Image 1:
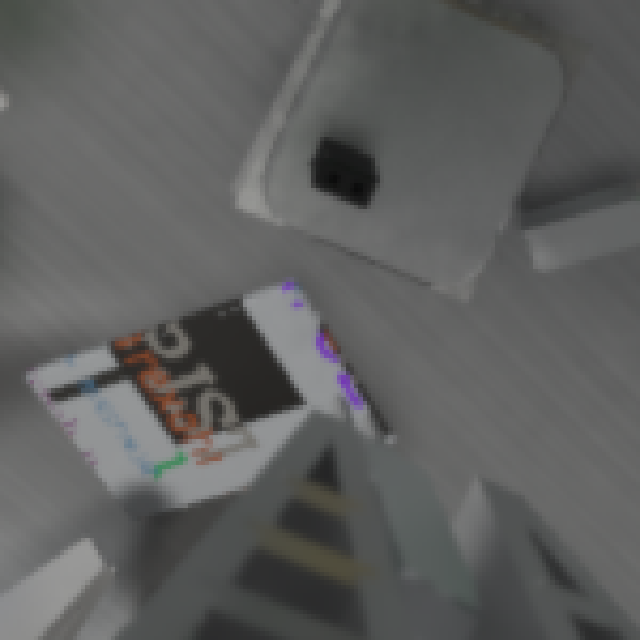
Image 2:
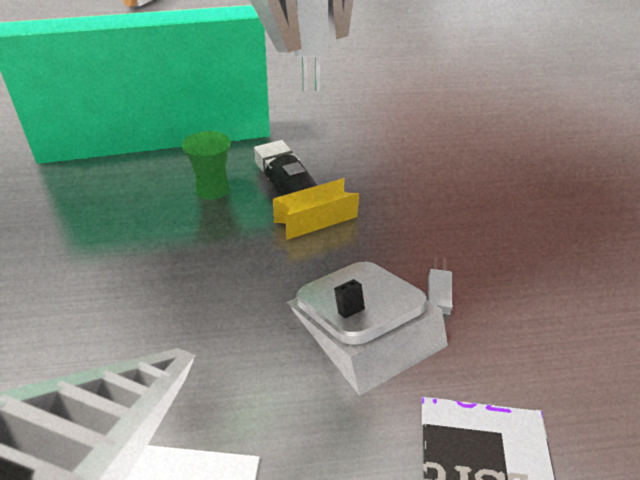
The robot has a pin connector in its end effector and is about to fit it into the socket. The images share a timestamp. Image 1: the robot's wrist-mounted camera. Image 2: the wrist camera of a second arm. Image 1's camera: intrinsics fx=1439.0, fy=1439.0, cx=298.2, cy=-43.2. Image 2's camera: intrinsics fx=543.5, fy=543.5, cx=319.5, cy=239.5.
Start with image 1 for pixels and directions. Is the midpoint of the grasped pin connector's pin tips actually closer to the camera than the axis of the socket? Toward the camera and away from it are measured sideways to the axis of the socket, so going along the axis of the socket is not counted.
Yes

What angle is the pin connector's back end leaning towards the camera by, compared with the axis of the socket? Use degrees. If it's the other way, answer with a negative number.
-5

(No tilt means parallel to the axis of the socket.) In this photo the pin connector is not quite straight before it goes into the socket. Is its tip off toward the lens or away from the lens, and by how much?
Toward the lens, 5°

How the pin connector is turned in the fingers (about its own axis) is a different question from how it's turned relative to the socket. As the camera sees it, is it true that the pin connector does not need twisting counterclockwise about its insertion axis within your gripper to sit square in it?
No

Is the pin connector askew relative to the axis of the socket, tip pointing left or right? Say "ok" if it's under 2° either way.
Left

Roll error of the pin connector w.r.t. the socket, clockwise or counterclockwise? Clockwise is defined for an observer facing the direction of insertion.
Clockwise

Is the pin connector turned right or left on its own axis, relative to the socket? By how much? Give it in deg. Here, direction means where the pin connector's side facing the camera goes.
Right, 14°
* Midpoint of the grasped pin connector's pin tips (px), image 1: (353, 410)
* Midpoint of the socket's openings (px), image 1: (346, 184)
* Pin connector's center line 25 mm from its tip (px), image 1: (421, 597)
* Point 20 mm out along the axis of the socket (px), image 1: (354, 240)
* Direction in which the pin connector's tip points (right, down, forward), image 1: [-0.16, -0.24, 0.96]
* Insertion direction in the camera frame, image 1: [-0.02, -0.18, 0.98]
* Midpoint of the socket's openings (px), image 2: (347, 285)
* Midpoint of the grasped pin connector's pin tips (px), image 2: (311, 91)
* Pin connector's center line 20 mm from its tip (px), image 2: (310, 10)
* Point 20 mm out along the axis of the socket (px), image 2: (339, 229)
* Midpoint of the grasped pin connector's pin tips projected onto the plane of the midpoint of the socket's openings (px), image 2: (342, 288)
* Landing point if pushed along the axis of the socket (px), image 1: (327, 180)

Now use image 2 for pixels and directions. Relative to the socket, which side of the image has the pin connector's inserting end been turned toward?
Left

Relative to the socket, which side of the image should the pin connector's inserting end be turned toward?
Right
